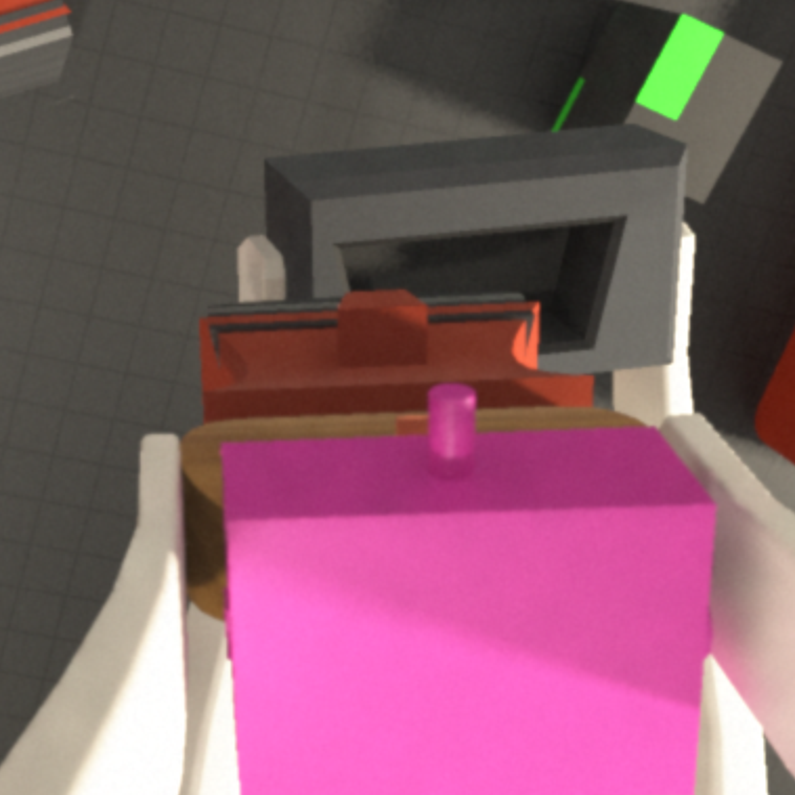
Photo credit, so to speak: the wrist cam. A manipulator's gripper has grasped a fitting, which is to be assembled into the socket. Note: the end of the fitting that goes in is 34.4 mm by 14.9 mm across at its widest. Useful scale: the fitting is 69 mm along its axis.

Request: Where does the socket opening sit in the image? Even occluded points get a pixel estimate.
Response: x=480, y=296
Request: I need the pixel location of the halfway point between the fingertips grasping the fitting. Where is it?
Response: x=414, y=493
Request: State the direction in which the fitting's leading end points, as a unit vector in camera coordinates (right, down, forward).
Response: [0.06, -0.32, 0.94]
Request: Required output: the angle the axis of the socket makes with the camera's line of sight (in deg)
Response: 28
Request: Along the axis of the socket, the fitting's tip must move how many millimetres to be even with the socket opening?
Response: 8.5 mm
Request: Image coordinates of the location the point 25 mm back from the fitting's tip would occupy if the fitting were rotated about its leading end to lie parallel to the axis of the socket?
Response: x=425, y=420
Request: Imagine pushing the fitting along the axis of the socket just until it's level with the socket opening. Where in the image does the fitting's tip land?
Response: x=335, y=317
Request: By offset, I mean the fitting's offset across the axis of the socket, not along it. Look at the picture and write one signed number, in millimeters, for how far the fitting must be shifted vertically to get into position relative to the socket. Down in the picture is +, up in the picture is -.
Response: -2.1 mm
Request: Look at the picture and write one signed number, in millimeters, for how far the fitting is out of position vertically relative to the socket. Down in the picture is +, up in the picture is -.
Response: +2.1 mm
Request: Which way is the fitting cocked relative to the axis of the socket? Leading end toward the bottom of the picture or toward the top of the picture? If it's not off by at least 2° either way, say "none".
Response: none
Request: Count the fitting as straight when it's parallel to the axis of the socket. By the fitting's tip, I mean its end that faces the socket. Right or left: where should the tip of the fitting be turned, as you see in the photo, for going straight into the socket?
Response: left
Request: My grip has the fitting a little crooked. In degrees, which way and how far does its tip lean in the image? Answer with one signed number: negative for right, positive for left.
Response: -10°
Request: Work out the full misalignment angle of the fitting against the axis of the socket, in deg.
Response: 10
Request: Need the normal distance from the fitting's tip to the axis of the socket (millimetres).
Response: 18.4
